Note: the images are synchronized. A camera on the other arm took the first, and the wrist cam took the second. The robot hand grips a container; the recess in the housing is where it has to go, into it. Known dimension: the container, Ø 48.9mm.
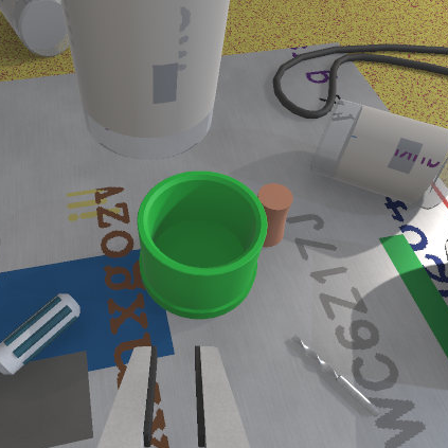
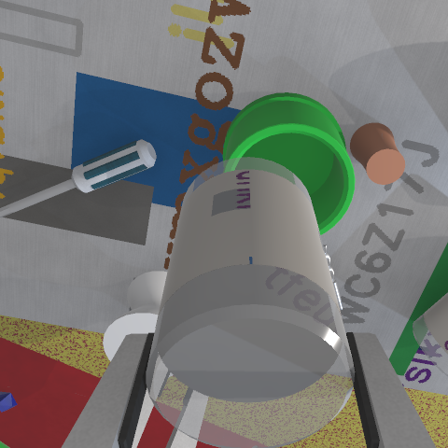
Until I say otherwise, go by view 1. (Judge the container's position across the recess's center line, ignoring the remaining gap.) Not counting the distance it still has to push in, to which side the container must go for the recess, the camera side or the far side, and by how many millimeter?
To the camera side, 6.1 mm.
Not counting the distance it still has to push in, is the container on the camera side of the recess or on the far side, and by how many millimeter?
On the far side, 6.1 mm.
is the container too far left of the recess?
yes
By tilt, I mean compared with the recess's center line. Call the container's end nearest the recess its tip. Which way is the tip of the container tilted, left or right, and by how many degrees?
Left, 2 degrees
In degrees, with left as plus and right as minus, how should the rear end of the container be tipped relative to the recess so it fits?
+2°
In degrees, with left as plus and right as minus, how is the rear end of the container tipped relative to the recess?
-2°
